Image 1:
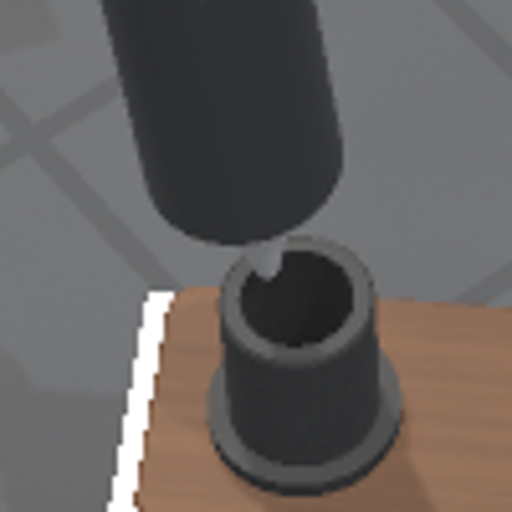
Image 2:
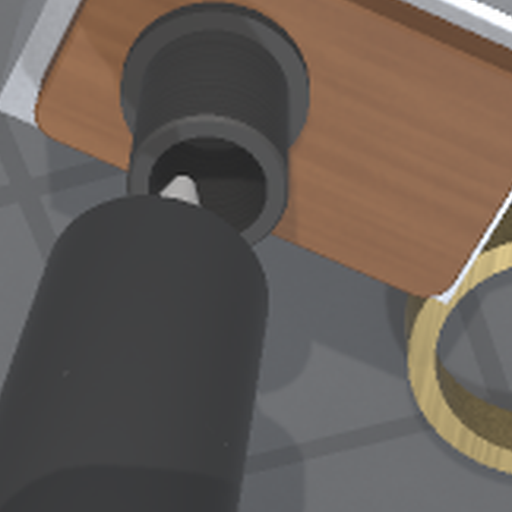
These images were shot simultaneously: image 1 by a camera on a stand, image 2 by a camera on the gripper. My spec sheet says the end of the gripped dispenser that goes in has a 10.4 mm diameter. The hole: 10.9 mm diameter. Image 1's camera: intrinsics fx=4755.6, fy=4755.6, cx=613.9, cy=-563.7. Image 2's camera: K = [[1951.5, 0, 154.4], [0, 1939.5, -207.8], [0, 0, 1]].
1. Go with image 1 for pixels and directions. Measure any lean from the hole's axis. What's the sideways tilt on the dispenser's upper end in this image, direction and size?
Left, 4.6°
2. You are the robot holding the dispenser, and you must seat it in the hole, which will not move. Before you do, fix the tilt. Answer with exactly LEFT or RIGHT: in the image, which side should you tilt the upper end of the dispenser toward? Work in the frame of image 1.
RIGHT
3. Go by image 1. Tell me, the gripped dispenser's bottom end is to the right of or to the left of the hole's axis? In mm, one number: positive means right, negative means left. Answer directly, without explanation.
-3
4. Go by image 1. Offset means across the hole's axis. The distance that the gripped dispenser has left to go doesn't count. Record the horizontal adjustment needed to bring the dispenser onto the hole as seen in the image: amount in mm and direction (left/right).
3 mm right
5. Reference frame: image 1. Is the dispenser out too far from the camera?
Yes
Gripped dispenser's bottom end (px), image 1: (267,269)
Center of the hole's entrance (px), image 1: (296,298)
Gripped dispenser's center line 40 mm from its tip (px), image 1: (210,10)
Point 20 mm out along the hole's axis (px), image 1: (287,172)
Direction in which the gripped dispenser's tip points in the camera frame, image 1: [0.07, 0.69, 0.72]
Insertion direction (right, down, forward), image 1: [-0.01, 0.70, 0.71]
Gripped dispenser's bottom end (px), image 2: (183,186)
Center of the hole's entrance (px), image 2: (207,189)
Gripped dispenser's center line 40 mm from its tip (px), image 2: (109,476)
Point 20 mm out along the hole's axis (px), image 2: (198,319)
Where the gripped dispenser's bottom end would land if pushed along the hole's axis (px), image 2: (184,168)
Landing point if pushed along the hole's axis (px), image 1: (269,287)
